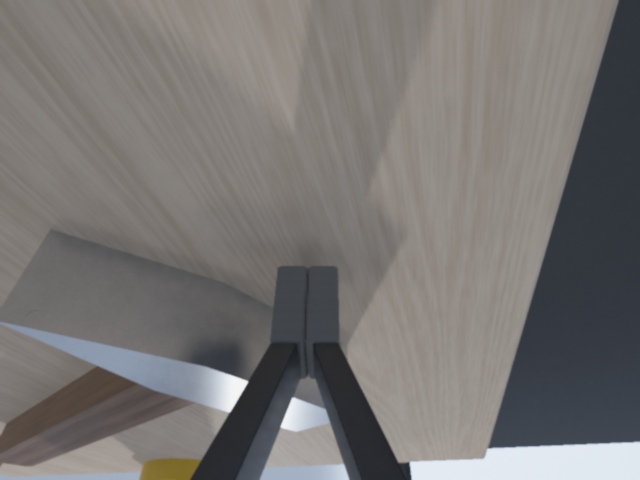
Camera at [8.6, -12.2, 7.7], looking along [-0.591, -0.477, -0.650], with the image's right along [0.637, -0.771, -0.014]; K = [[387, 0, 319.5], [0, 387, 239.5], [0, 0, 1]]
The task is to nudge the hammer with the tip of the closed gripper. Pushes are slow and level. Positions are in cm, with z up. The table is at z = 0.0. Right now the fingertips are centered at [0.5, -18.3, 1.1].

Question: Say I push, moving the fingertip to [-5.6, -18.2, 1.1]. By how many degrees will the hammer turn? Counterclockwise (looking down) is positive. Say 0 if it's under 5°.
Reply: 0
